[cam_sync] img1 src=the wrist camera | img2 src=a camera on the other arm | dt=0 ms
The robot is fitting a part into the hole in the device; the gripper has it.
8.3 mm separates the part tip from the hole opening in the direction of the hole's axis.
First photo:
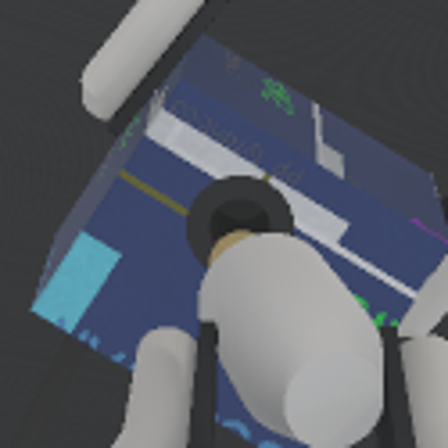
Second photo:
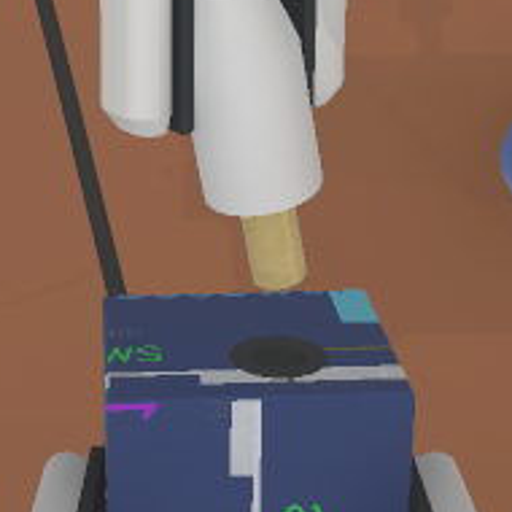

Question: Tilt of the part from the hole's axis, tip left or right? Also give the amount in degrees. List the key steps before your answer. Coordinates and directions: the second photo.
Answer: Tip at [280, 282]
20 mm back along its center line: [248, 104]
If it were straight, that would be at [285, 91]
The difference has a component of 37.0 px left
At about 10.35 px/mm, that's 37.0 / 10.35 = 3.6 mm
Its tail end leans asin(3.6 / 20) = 10° that way, so its tip points right
=> 10 degrees right
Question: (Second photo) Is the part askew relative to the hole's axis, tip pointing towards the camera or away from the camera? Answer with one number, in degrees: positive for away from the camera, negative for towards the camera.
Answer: 9
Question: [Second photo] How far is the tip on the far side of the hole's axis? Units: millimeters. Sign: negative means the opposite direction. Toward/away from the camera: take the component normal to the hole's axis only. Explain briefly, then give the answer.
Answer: The second photo: tip at [280, 282], hole at [278, 356]
The first photo: tip at [238, 257], hole at [240, 227]
Let g be the gap along the axis, d the offset away from the second photo's camera, and s the offset to the right in the second photo
s ≈ 0.0 mm
In the second photo it looks 7.5 mm out along the axis: 0.91 g + 0.42 d = 7.5
In the first photo it looks -0.1 mm across the axis (right is positive): -0.61 d - 0.79 s = -0.1
Solving: g = 8.2 mm, d = 0.2 mm
=> 0.2
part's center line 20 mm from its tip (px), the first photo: [292, 339]
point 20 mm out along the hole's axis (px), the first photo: [236, 304]
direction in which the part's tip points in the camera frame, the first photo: [-0.24, -0.15, 0.96]
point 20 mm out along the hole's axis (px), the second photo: [283, 172]
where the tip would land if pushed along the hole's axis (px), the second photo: [279, 356]
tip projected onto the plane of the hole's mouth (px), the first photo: [239, 228]
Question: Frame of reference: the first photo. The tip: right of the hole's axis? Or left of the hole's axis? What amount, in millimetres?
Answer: 0.1 mm left
